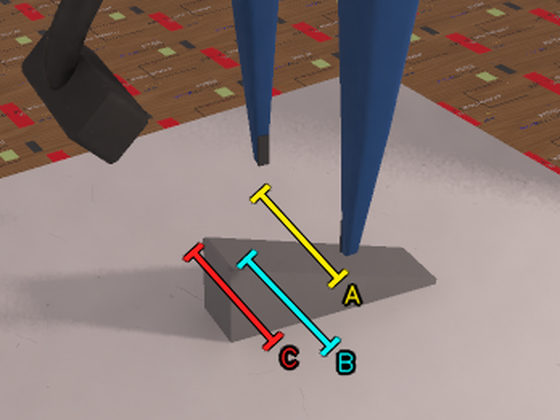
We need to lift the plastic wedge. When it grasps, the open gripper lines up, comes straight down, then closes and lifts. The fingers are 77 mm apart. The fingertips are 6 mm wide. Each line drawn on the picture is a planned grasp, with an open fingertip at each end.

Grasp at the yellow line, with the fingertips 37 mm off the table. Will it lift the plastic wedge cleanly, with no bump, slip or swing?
No
